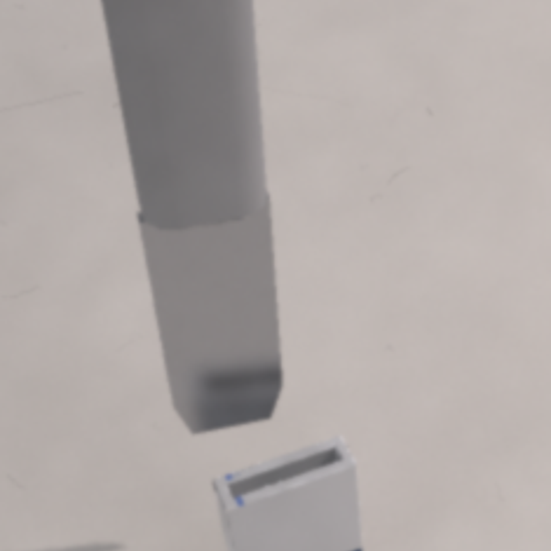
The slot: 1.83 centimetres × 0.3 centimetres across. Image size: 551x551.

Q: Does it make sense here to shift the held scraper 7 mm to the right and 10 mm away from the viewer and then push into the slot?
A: Not yet. That move goes the wrong way. Swing the held scraper's top 3° to the left and 3° away from the viewer, pivoting on its tip. Twist it 8° anticlockwise, as seen from its top. Move the held scraper 7 mm to the right and 10 mm toward the viewer. Then guide it straight in.
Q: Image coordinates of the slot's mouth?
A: (283, 471)
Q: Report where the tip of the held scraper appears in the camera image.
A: (231, 424)
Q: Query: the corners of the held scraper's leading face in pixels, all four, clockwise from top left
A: (191, 429), (269, 414), (270, 418), (192, 434)
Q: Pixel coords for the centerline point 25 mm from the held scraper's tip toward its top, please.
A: (217, 313)
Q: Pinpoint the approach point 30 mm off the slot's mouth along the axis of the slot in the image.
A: (262, 332)
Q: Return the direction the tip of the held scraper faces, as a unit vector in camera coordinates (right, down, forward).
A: [0.03, 0.59, 0.81]
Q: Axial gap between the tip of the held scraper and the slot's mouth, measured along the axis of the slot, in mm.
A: 2 mm
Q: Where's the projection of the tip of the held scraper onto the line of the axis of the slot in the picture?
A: (282, 463)
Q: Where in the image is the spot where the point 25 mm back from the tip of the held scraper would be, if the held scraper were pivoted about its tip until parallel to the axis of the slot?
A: (208, 308)
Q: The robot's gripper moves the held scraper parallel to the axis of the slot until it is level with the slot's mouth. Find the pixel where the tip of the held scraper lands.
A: (232, 431)
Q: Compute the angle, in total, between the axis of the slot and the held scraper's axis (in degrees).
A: 4
